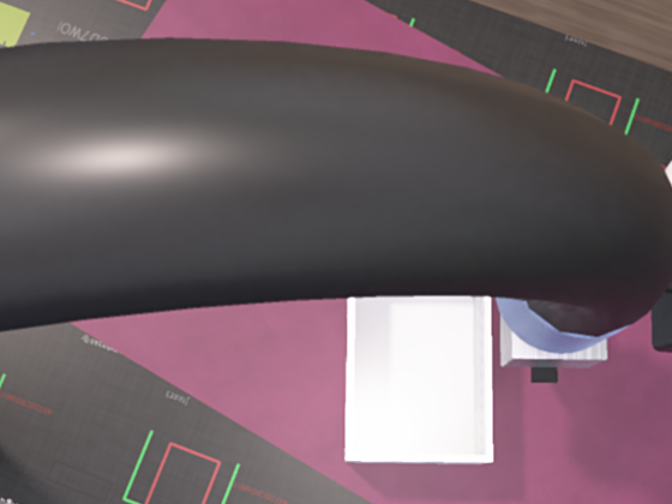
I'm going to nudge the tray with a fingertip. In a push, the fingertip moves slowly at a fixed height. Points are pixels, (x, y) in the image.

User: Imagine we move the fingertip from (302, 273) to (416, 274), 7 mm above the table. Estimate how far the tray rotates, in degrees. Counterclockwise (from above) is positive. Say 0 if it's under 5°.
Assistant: -32
